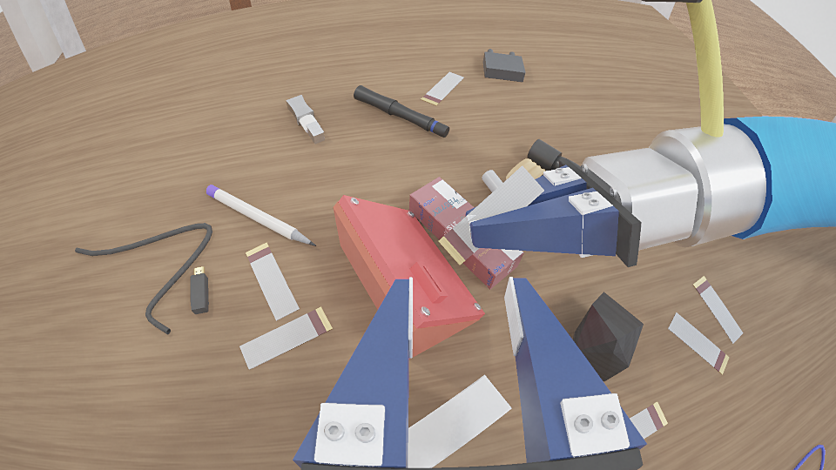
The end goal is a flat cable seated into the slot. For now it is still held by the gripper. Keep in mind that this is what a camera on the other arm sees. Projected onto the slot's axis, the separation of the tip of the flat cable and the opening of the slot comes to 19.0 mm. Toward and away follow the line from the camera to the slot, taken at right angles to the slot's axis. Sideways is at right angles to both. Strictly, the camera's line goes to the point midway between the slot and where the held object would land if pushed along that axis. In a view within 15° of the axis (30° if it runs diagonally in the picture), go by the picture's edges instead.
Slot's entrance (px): x=432, y=278
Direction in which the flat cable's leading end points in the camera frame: [-0.72, 0.65, 0.23]
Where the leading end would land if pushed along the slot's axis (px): x=426, y=276
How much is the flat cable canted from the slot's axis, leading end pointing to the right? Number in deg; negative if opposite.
-4
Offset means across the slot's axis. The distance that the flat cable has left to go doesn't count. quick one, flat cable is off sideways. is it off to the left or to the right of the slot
to the left
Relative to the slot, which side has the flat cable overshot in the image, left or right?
Left
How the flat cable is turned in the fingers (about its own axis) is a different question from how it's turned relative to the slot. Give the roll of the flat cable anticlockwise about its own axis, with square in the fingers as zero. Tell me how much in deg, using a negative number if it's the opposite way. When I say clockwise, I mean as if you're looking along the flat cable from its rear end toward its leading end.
-27
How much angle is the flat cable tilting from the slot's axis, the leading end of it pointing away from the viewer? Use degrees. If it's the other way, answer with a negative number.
-9
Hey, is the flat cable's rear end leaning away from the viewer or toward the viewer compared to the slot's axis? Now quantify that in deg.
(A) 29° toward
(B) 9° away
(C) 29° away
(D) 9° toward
B
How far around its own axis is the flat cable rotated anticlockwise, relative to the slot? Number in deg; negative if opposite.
25
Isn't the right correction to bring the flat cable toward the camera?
No
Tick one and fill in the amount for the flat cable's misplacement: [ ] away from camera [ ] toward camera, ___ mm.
Toward camera, 4 mm
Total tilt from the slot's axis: 10°
